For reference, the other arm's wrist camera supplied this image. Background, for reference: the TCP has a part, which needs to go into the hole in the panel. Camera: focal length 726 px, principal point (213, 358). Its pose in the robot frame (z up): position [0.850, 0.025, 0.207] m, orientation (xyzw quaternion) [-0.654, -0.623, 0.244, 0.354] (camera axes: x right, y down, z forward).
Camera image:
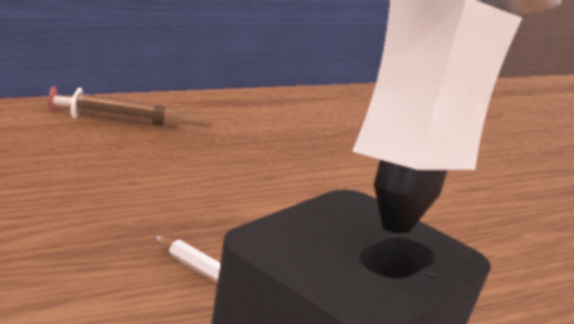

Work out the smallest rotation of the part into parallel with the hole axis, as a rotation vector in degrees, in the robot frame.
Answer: [5, 15, 0]

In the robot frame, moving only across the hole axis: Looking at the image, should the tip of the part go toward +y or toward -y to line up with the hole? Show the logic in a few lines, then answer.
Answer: Move to the right ≈ 2.3 mm, along [0.43, 0.90, 0.00]
Move further from the camera ≈ -1.0 mm, along [-0.90, 0.43, 0.00]
y: 2.3 × 0.9 + -1.0 × 0.43 = 1.6 mm
So: +y

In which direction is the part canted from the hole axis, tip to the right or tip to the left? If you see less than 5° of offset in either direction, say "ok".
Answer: ok

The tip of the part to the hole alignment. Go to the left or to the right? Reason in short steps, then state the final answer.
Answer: Tip at (396, 230), hole at (397, 257)
Gap along the axis ≈ 6.4 mm
Pushed straight in, it lands at (389, 252)
Its miss has a component of 9.3 px to the left
Scale that way ≈ 4.11 px/mm
Offset = 9.3 / 4.11 = 2.3 mm
So: Right

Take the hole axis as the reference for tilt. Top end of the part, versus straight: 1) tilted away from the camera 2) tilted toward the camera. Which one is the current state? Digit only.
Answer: 1

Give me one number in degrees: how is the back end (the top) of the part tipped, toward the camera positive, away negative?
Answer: -15°

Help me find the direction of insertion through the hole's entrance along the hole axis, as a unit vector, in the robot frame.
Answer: [0.00, 0.00, -1.00]

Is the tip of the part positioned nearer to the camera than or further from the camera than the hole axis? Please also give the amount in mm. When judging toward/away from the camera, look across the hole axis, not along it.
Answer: Further, 1.0 mm

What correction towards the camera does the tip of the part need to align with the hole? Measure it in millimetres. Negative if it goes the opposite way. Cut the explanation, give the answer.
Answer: 1.0

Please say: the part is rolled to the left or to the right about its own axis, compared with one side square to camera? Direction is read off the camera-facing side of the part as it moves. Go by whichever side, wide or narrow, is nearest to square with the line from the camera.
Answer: Left

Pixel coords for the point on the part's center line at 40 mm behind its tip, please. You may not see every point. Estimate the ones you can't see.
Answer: (444, 54)

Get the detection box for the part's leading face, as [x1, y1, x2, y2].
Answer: [382, 226, 409, 233]

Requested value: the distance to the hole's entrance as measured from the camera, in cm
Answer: 18.7 cm

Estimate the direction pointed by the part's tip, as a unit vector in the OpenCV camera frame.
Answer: [-0.17, 0.90, 0.40]
